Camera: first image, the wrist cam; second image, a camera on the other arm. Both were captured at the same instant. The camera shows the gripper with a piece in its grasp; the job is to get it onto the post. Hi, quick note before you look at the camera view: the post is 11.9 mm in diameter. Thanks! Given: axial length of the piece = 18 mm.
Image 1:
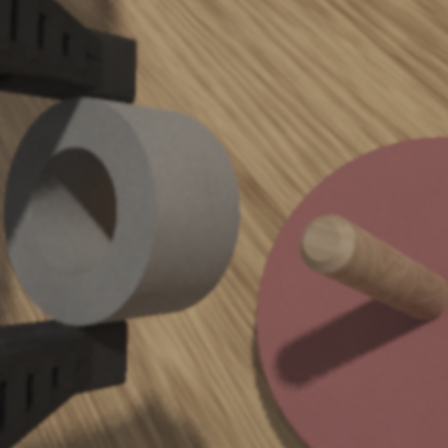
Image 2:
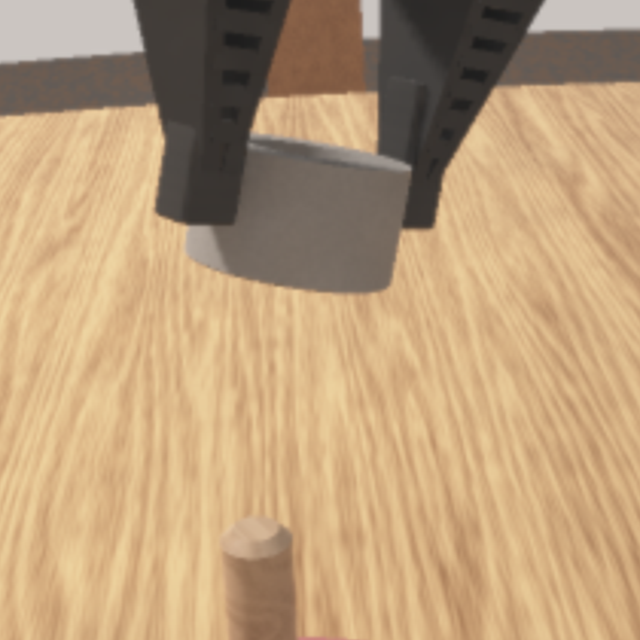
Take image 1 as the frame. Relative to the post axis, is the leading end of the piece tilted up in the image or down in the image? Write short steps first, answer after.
Leading end at [159, 212]
10 mm back along its center line: [112, 211]
If it were straight, that would be at [115, 192]
The difference has a component of 18.1 px down in the image
At about 6.89 px/mm, that's 18.1 / 6.89 = 2.6 mm
Its tail end leans asin(2.6 / 10) = 15° that way, so its leading end points up in the image
Answer: Up
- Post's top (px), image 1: [321, 241]
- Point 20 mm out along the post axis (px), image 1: [267, 212]
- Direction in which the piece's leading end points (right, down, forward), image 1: [0.69, 0.02, 0.73]
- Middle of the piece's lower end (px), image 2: [287, 267]
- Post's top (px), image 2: [255, 528]
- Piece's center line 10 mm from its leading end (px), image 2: [298, 201]
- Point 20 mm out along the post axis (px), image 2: [247, 418]
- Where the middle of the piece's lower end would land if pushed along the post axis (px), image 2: [301, 519]
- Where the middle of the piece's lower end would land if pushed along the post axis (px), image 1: [300, 275]

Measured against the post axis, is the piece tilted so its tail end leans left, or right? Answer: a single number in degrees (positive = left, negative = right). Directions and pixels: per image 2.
-13

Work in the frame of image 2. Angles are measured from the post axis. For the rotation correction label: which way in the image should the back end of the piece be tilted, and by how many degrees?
Left, 13°

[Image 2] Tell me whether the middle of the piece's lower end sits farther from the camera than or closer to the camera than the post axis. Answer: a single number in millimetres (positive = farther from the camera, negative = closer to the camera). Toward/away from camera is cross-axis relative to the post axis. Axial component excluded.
1.9
